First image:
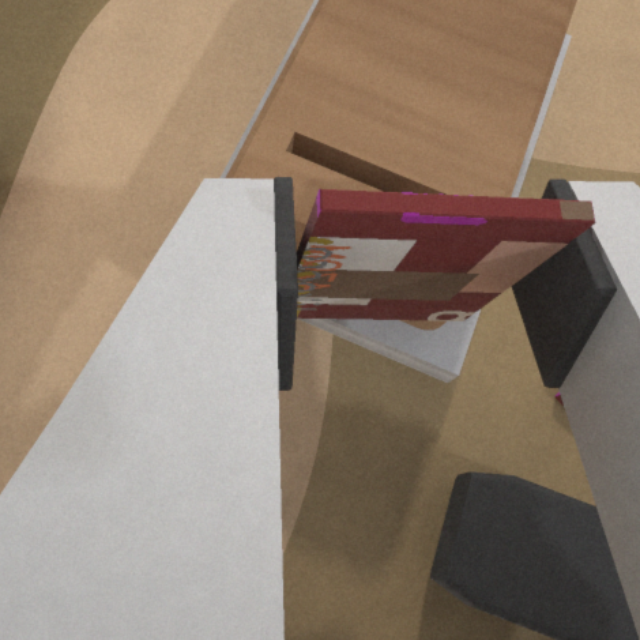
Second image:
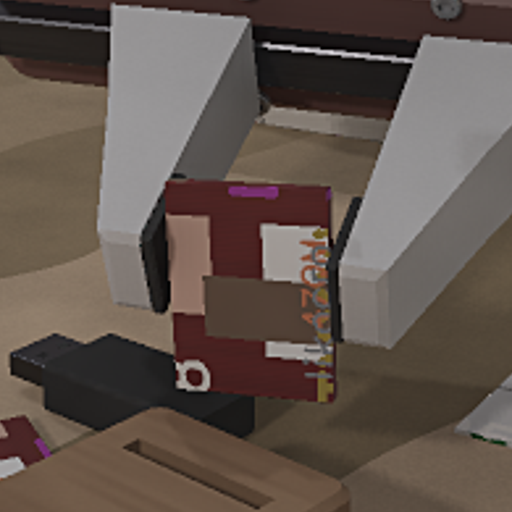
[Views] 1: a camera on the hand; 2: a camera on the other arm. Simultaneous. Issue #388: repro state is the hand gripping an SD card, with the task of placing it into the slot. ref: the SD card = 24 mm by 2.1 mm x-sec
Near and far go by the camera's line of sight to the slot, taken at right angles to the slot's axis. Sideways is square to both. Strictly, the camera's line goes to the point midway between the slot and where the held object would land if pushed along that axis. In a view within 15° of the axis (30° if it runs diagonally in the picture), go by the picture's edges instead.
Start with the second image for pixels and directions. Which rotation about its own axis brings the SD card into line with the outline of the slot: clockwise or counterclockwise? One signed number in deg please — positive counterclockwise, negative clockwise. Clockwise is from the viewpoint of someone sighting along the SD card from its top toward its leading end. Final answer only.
-24
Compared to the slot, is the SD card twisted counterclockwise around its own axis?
yes
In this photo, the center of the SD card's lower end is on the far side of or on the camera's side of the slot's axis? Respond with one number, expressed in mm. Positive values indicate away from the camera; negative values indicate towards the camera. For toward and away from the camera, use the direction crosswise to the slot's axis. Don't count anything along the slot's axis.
19.1
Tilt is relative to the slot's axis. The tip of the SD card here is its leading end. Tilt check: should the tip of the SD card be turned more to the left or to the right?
left
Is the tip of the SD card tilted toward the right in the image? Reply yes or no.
yes
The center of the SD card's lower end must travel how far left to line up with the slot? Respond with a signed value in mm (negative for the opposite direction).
8.6
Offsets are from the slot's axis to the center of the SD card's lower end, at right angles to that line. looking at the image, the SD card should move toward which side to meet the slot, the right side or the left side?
the left side
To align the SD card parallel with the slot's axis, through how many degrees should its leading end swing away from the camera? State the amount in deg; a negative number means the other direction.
2
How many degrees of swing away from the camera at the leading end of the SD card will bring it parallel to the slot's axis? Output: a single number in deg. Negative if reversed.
2
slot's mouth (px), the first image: [372, 175]
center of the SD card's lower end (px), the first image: [372, 312]
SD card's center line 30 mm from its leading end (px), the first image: [453, 215]
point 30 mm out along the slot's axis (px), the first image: [429, 31]
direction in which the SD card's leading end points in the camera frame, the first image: [-0.14, 0.33, 0.93]
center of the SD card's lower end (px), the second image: [256, 393]
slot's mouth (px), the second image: [195, 472]
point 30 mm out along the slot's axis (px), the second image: [191, 264]
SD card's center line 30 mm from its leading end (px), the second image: [247, 197]
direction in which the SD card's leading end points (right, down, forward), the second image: [0.04, 0.95, 0.31]
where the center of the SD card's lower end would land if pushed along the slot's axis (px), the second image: [256, 407]
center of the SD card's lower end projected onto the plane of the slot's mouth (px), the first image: [369, 317]
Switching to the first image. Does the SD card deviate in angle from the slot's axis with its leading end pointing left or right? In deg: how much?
left, 3°
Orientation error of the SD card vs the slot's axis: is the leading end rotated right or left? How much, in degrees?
left, 3°
